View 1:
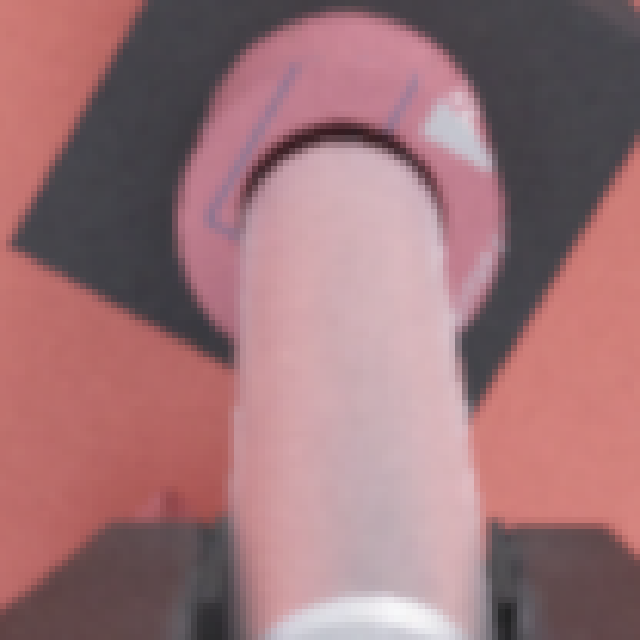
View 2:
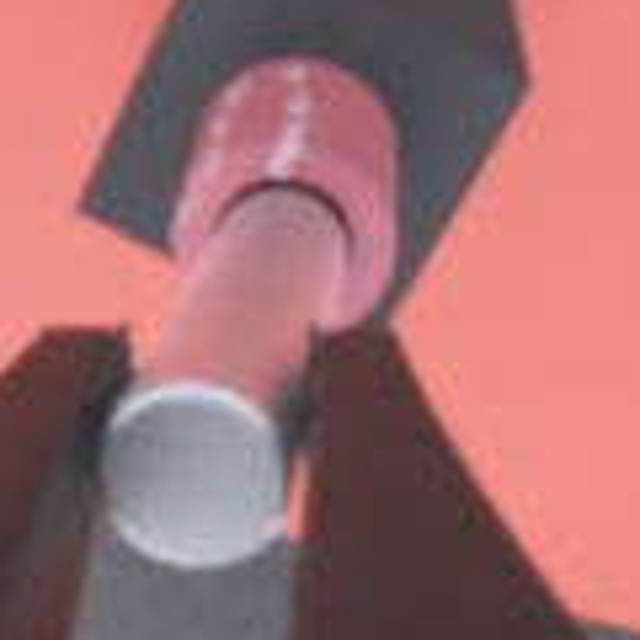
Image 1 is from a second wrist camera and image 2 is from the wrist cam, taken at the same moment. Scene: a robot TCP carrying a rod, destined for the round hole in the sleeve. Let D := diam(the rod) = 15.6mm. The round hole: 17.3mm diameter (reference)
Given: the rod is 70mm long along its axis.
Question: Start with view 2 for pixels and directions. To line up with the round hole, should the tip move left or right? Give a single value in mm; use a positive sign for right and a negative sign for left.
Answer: 0.1

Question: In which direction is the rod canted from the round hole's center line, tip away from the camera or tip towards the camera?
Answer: Away

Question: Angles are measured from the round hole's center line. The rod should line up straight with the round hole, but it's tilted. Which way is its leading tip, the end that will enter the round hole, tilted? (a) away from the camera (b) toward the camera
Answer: a

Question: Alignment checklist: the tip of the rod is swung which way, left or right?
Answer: right

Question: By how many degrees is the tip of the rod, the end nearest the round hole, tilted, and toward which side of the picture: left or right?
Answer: 3° to the right
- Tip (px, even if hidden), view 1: [341, 230]
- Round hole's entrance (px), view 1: [341, 224]
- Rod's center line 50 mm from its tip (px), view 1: [355, 545]
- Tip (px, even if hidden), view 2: [281, 253]
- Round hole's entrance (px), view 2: [283, 243]
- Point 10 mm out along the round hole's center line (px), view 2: [277, 280]
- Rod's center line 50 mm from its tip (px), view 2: [225, 396]
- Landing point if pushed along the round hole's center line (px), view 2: [282, 244]
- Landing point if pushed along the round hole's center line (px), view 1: [341, 223]

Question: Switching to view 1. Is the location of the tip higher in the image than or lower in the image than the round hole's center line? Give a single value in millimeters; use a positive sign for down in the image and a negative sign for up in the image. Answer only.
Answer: -0.1
